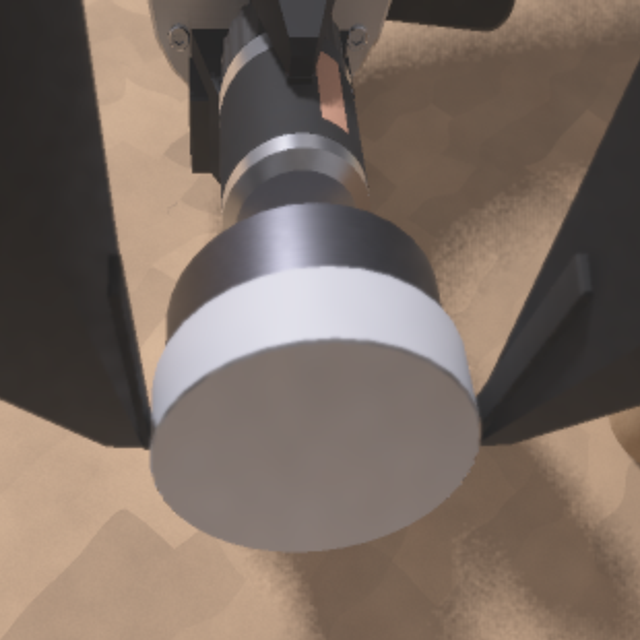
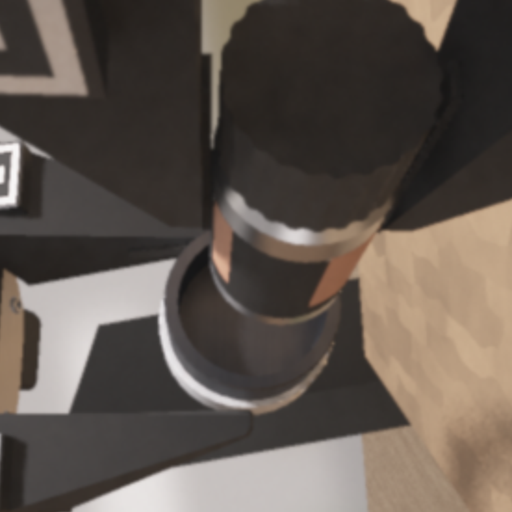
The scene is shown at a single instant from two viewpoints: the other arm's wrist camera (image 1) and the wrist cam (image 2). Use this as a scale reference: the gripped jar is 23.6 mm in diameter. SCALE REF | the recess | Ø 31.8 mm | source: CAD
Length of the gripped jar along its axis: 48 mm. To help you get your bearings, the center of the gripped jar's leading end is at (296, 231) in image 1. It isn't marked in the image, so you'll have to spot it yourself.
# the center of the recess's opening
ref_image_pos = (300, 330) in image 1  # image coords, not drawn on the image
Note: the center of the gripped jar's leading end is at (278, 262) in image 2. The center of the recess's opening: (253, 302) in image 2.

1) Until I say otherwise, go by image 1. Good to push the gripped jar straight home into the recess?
Yes. It's lined up and straight, so guide it straight in.
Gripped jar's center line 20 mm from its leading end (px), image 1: (289, 153)
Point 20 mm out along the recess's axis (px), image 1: (292, 236)
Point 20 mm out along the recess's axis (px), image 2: (262, 265)
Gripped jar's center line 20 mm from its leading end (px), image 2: (293, 207)
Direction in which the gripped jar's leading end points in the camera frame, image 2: [-0.04, 0.20, 0.98]
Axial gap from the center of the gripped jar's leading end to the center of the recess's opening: 2.43 cm
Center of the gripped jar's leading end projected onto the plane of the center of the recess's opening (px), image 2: (263, 307)
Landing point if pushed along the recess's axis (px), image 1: (306, 343)

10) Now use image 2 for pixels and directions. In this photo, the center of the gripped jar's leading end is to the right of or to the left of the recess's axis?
Right

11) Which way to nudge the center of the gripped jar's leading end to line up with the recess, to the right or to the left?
Left
